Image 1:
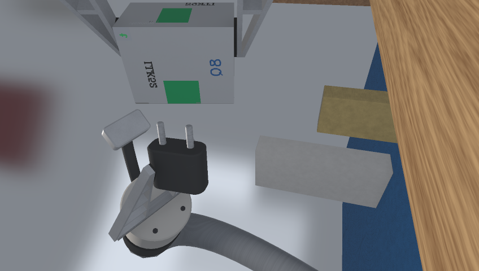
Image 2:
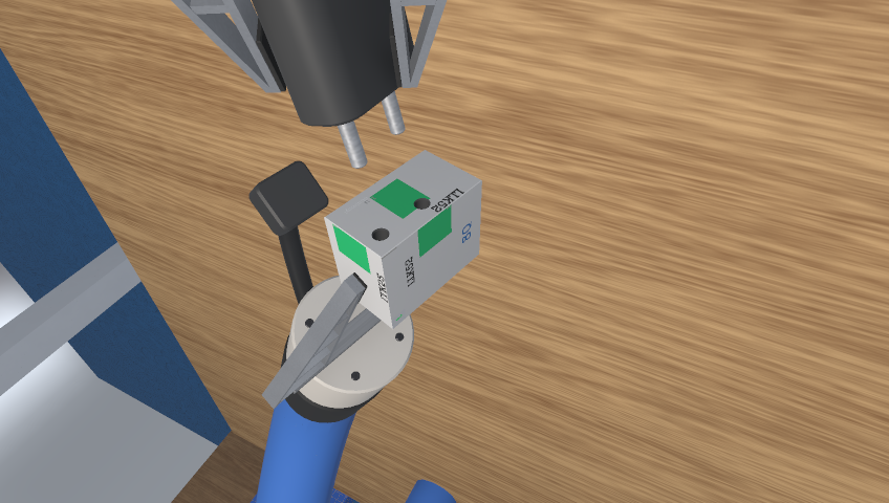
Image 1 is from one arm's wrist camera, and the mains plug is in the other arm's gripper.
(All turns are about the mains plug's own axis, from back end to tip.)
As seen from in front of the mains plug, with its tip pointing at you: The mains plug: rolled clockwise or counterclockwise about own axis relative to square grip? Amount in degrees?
Counterclockwise, 30.7°
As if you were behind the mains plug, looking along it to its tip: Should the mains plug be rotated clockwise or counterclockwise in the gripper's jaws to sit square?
Counterclockwise
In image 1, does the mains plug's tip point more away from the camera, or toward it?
Toward
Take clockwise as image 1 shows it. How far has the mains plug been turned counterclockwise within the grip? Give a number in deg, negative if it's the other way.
30.7
